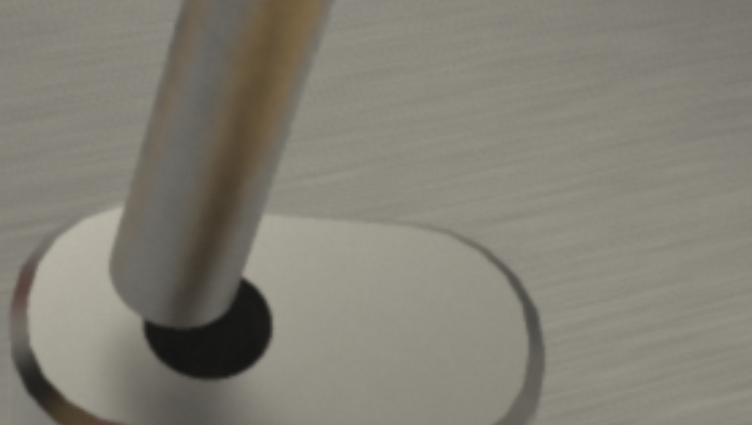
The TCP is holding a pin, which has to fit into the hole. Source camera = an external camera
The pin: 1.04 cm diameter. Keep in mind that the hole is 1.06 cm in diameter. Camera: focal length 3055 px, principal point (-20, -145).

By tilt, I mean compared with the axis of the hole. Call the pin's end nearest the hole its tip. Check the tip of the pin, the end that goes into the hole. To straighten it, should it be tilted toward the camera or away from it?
Away from it
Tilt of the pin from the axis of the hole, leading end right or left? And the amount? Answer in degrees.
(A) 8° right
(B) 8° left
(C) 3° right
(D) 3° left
B
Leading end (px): (173, 273)
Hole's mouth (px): (207, 322)
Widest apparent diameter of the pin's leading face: 131 px
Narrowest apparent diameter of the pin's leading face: 105 px
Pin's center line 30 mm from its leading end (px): (247, 33)
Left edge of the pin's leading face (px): (109, 261)
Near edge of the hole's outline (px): (203, 379)
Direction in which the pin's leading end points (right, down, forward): [-0.13, 0.67, 0.73]
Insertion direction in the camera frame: [0.01, 0.64, 0.77]
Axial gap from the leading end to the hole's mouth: 7 mm
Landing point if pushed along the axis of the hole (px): (170, 319)
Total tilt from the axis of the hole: 9°
